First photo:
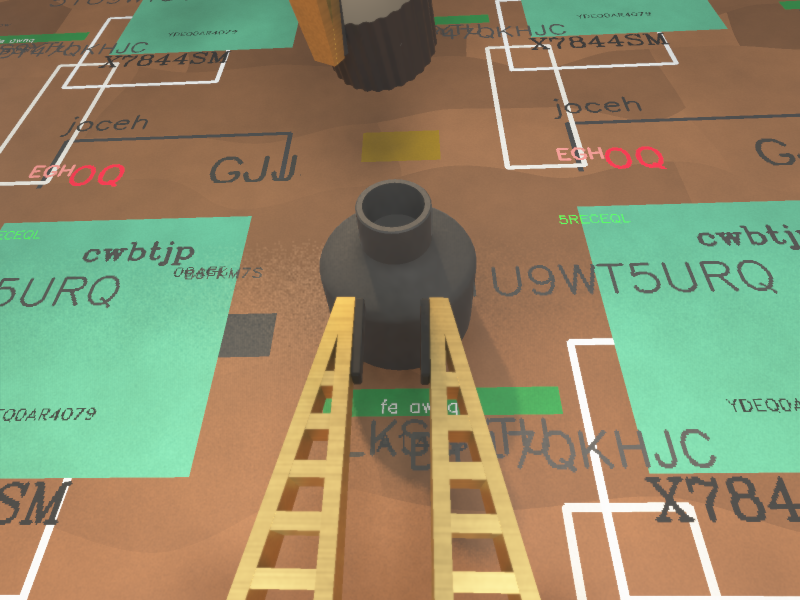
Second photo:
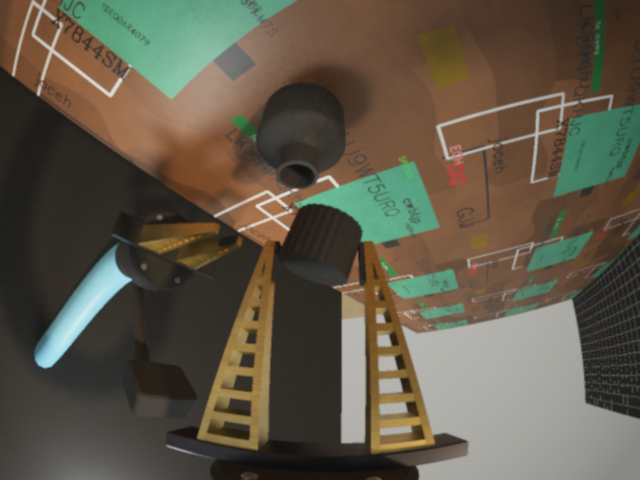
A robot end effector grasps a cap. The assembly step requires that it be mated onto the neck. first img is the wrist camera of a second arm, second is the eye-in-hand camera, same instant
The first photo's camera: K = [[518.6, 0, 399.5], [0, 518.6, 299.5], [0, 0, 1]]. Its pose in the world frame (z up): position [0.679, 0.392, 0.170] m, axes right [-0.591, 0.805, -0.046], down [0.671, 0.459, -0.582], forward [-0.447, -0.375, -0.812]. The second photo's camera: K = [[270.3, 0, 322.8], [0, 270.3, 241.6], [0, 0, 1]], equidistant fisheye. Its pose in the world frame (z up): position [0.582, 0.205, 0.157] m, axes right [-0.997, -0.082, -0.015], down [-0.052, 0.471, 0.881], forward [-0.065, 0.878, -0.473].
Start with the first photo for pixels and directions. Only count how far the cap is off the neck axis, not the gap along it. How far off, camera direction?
21 mm too far from the camera.
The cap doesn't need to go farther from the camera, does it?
No, it doesn't.
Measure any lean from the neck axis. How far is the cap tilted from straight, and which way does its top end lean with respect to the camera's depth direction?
17 degrees, top end toward the camera
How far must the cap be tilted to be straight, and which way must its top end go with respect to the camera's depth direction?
17 degrees, top end away from the camera
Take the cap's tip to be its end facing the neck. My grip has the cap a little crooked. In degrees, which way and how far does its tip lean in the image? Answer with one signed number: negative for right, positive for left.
-8°
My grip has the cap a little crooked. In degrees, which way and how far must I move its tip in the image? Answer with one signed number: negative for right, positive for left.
8°
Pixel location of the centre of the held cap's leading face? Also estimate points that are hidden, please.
[382, 47]
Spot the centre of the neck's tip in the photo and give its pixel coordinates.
[393, 204]
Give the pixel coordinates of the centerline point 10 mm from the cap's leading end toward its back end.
[374, 16]
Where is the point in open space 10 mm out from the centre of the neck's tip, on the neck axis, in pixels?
[391, 179]
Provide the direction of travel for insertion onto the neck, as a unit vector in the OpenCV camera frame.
[0.05, 0.58, 0.81]
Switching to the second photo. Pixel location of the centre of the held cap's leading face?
[329, 224]
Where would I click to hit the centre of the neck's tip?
[297, 176]
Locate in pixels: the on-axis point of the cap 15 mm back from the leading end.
[317, 255]
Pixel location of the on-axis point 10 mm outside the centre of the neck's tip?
[295, 190]
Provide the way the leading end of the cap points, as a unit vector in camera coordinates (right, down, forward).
[0.33, -0.85, 0.41]
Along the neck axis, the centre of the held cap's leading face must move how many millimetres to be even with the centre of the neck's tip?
38 mm
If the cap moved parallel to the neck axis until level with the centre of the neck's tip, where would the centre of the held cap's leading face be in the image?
[329, 161]
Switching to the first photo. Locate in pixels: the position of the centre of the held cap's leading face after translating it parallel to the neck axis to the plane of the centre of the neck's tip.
[391, 159]
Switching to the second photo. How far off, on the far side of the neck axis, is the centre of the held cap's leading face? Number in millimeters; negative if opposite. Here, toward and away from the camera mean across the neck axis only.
-13
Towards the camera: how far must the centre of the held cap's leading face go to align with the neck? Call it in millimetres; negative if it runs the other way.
-13
